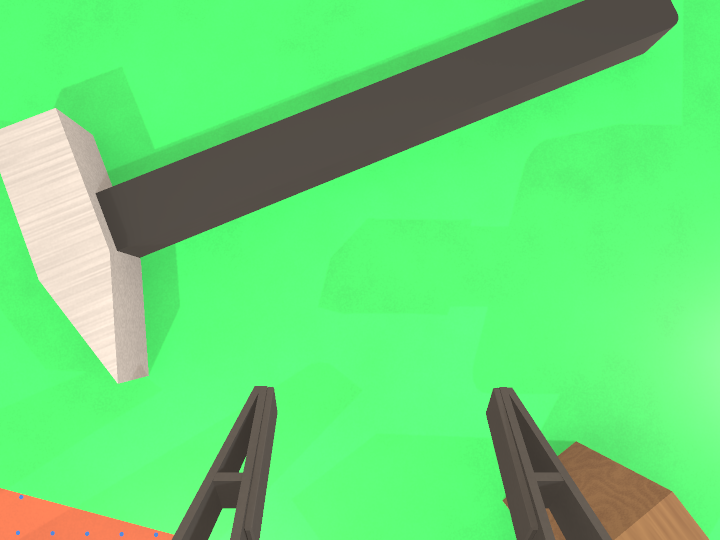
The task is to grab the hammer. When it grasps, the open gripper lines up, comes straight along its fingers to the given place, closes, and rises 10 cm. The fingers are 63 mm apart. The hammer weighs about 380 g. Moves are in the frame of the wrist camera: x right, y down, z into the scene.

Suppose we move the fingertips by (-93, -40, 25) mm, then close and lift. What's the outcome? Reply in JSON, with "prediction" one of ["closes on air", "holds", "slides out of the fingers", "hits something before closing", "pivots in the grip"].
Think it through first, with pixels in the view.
Open fingertips: (19, 265) and (202, 267)
Their height above the table: 12 mm
Way in: clear.
The fingers overlap it by 23 mm from their tips.
Width at the pads: 29 mm
Once gripped, the pads press on it about 10° from head-on.
Weight: about 380 g
Center of mass: (123, 214)
The pads can hold that.
Answer: {"prediction": "holds"}
